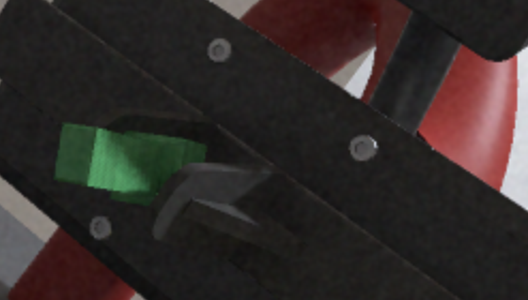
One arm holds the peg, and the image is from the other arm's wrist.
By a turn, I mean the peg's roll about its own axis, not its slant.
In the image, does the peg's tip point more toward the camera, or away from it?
toward
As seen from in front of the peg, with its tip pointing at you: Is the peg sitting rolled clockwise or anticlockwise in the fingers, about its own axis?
anticlockwise
